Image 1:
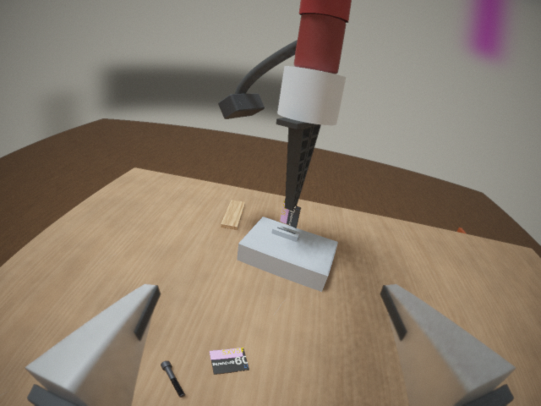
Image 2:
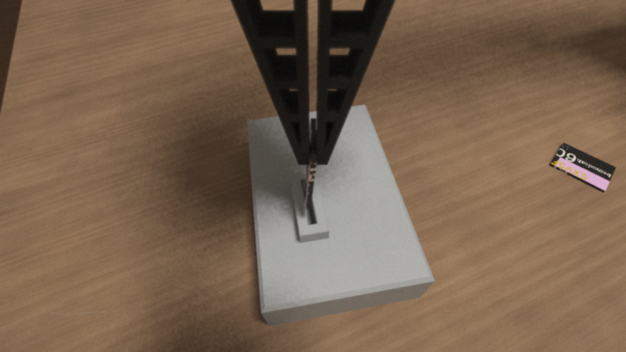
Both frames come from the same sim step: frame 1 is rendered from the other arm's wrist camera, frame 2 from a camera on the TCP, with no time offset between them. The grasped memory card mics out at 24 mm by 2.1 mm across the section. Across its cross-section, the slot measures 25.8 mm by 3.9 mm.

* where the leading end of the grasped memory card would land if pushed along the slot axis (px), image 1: x=286, y=230
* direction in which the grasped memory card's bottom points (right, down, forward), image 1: [-0.12, 0.83, 0.54]
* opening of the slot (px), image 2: x=308, y=200
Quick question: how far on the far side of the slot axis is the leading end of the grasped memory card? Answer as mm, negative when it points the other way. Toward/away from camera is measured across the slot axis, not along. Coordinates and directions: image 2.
1
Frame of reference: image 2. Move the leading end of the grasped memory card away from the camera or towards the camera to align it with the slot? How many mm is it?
towards, 1 mm
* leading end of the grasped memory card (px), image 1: x=288, y=224
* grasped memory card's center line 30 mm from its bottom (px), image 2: x=313, y=143
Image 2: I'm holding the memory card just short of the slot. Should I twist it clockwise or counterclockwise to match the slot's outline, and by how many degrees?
Counterclockwise, 10 degrees.
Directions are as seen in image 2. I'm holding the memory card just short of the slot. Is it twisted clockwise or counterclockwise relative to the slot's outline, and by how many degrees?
Clockwise, 10 degrees.
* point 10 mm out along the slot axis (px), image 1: x=288, y=224
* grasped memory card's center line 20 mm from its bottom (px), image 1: x=290, y=212
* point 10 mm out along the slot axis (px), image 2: x=307, y=188
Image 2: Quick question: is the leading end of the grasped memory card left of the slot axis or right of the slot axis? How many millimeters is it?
right, 1 mm
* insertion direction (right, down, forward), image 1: [-0.15, 0.87, 0.46]
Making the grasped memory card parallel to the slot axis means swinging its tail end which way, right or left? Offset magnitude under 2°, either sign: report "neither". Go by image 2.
left
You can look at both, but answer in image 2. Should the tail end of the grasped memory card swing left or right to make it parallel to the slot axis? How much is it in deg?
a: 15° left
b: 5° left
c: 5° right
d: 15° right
b
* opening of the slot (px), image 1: x=286, y=230
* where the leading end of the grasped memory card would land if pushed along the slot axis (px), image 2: x=309, y=198
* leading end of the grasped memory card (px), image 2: x=308, y=187
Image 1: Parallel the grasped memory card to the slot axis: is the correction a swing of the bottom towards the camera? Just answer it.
yes
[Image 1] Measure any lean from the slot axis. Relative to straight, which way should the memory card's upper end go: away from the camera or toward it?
Its upper end should go away from the camera.
